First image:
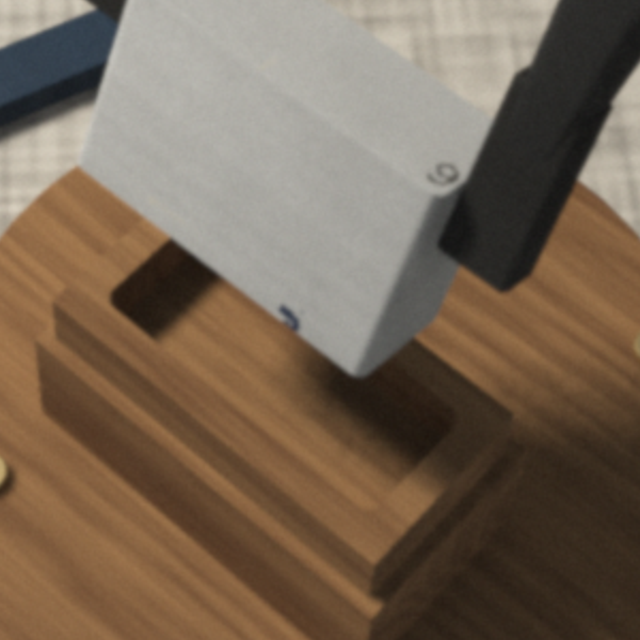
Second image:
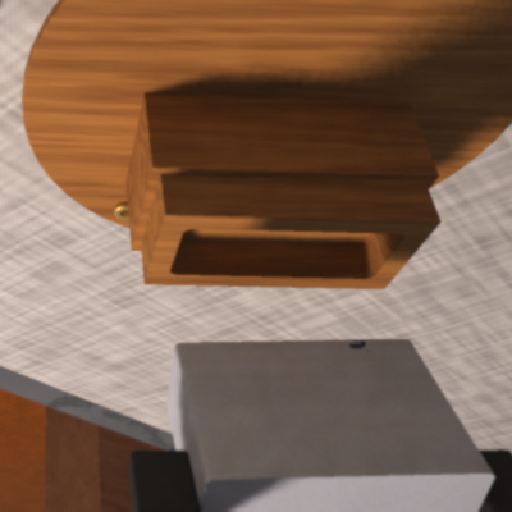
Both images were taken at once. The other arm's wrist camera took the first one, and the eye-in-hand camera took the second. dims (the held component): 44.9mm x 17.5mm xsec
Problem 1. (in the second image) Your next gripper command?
Tilt the held component's rear end 8° left and 20° away from the camera, pivoting on its leading end. Move the held component 4.4 mm right. Then push it straight in.
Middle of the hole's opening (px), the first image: (281, 356)
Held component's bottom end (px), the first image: (255, 238)
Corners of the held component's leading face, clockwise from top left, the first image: (72, 162), (161, 110), (440, 315), (359, 381)
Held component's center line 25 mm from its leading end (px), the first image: (316, 81)
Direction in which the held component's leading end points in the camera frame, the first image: [-0.29, 0.75, 0.59]
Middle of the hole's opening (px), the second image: (283, 255)
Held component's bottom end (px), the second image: (286, 374)
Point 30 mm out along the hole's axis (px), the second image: (314, 394)
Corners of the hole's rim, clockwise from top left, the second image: (184, 228), (408, 234), (372, 279), (168, 274)
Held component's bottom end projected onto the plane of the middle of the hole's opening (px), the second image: (262, 257)
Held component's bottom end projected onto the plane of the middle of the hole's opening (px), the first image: (250, 344)
